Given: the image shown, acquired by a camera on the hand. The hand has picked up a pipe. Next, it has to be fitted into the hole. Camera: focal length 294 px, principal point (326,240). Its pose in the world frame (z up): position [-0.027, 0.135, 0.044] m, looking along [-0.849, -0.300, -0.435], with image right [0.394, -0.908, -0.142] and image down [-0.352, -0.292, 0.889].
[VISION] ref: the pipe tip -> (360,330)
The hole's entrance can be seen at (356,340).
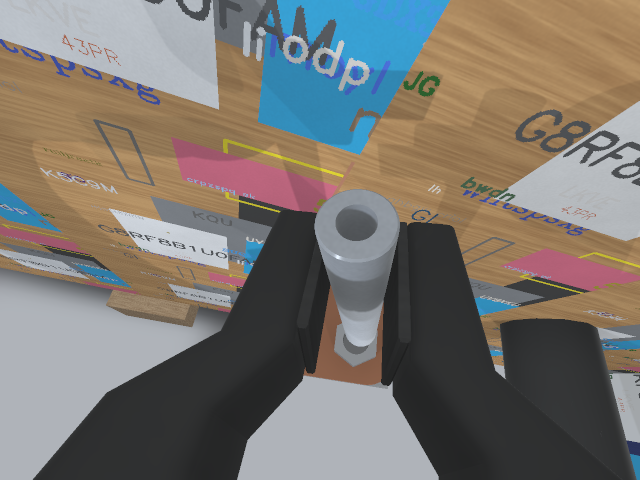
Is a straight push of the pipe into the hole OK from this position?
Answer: No. Swing the pipe's rear end 3° to the right, pivoting on its leading end. Shift the pipe 0.001 m to the left and 0.001 m toward the top of the picture. Then push it straight in.
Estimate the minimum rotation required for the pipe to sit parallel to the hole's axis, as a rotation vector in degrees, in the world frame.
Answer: [0, 0, -3]
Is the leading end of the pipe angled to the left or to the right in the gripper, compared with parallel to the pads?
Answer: right
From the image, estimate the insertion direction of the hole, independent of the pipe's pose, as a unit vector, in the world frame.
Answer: [-0.89, -0.45, 0.00]
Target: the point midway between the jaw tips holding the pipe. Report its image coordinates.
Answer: (360,251)
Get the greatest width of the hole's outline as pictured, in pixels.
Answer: 28
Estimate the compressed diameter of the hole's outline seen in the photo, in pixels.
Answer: 26
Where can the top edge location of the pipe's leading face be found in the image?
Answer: (359,314)
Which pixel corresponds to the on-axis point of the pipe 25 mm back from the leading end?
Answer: (359,315)
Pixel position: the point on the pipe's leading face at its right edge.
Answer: (376,330)
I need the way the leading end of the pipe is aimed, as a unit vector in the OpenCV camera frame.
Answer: [0.11, 0.46, 0.88]
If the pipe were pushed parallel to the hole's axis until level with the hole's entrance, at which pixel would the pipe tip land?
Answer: (357,341)
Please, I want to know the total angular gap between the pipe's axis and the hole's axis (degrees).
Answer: 3
